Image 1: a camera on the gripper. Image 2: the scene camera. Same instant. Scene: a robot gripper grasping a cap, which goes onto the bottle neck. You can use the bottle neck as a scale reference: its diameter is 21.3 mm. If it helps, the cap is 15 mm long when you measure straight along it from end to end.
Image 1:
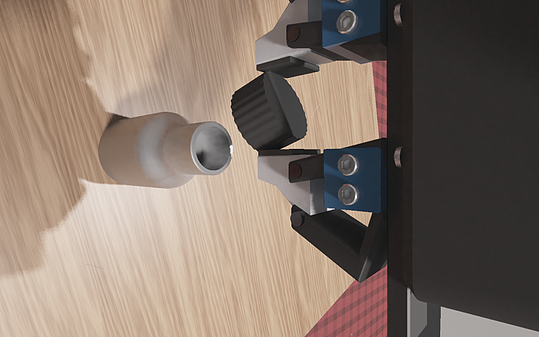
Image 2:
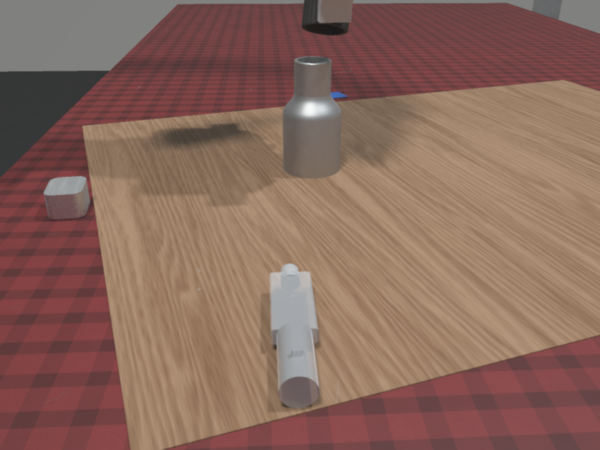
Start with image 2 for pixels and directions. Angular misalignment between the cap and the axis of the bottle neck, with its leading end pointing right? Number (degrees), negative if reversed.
-5

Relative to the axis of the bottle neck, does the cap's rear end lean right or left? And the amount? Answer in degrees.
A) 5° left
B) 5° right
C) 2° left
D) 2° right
B

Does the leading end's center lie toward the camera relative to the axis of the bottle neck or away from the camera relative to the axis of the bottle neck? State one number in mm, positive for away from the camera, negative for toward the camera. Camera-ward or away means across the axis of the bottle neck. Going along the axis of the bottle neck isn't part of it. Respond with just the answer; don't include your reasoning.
11

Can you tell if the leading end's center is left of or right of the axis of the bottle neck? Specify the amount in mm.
right, 7 mm

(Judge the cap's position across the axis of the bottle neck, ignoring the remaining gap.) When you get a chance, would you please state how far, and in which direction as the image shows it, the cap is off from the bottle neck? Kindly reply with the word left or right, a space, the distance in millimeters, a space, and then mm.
right 7 mm

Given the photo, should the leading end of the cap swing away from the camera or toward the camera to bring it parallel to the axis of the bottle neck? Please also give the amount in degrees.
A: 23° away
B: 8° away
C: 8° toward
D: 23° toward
A

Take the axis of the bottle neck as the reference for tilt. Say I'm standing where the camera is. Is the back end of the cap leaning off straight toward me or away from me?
Away
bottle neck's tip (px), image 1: (213, 148)
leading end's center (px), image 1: (255, 122)
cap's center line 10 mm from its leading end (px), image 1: (276, 110)
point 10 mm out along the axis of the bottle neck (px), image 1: (230, 147)
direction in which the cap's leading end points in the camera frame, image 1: [-0.78, 0.36, 0.51]
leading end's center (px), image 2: (324, 29)
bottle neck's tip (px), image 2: (312, 59)
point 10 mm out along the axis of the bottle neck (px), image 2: (312, 41)
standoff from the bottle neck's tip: 15 mm
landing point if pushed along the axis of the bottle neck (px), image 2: (324, 56)
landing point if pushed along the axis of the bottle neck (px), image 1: (228, 125)

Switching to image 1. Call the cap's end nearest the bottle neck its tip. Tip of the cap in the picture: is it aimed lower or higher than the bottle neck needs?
lower
